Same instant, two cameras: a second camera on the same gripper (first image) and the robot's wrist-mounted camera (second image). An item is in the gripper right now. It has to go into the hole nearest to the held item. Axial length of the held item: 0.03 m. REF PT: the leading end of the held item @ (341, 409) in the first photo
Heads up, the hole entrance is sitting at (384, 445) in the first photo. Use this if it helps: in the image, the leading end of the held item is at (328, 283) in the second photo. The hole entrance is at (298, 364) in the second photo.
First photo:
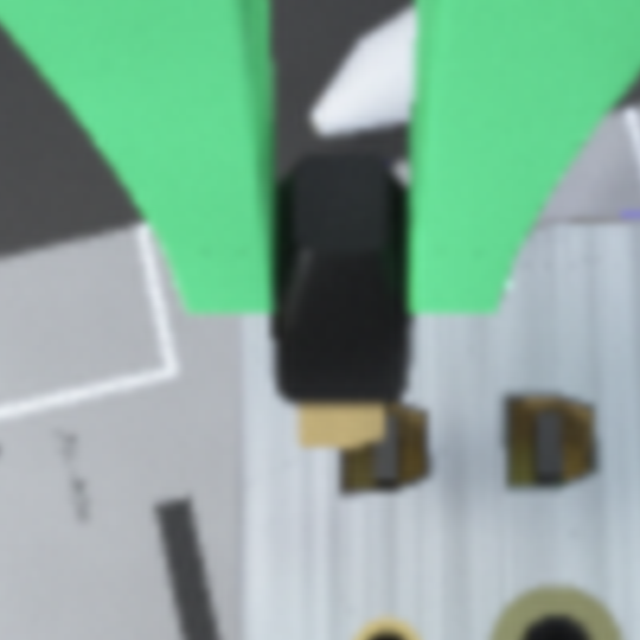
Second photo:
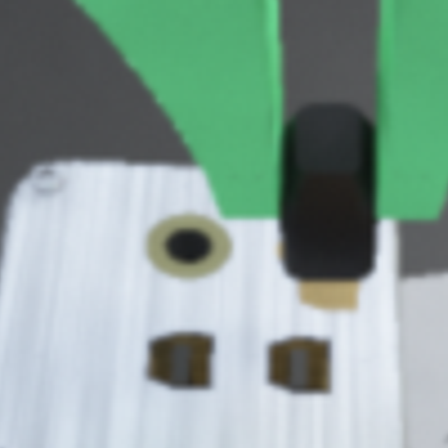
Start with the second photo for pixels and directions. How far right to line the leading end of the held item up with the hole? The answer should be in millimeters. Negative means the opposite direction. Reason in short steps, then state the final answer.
Bottom at (328, 283), hole at (298, 364)
Gap along the axis ≈ 15.1 mm
Pushed straight in, it lands at (320, 357)
Its miss has a component of 21.2 px right
Scale that way ≈ 7.44 px/mm
Offset = 21.2 / 7.44 = 2.8 mm
=> -2.8

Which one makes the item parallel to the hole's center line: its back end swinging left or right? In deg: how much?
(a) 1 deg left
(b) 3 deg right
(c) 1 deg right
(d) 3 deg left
b

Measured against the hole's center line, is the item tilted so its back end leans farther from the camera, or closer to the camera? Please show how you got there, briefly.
If it were straight, the item would be seen about 41° from end-on
It's seen about 30° from end-on
Its back end leans 41 - 30 = 11° closer to the camera, so its bottom points farther from the camera
=> closer
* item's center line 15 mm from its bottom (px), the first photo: (341, 314)
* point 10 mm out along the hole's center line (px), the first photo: (378, 411)
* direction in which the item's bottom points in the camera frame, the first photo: [0.00, 0.36, 0.93]
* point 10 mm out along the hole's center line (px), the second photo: (302, 317)
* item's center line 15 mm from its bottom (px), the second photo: (328, 217)
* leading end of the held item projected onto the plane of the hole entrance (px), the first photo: (353, 461)

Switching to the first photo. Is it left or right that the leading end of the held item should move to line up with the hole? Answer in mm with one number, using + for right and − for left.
3.2

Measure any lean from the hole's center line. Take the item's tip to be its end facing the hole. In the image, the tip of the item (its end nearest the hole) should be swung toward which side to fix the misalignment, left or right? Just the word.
right

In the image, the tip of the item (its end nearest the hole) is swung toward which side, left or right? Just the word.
left
